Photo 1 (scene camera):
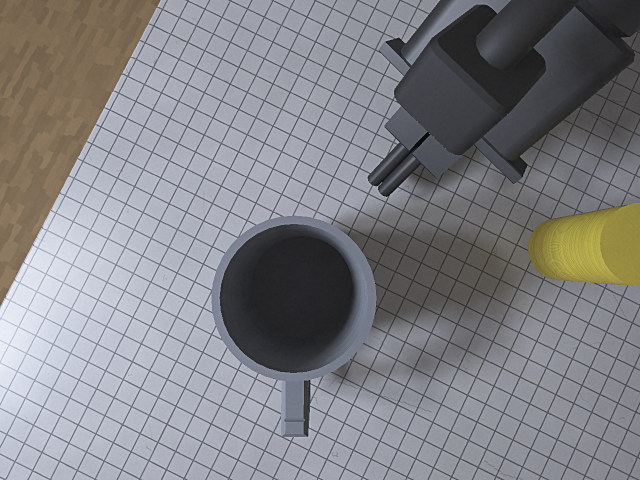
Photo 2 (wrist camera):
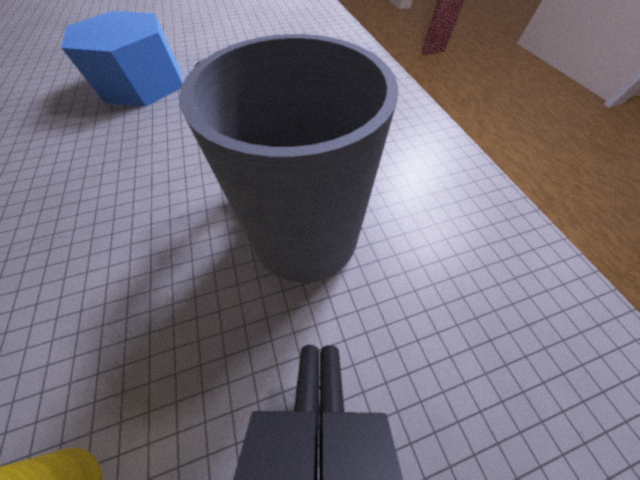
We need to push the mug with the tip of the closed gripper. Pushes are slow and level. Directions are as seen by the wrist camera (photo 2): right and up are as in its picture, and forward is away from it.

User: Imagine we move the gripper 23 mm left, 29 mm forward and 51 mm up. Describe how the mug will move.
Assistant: It slides, and turns clockwise by about 10° (seen from above).

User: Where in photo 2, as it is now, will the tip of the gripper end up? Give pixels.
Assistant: (278, 247)

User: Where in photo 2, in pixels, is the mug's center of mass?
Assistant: (292, 183)
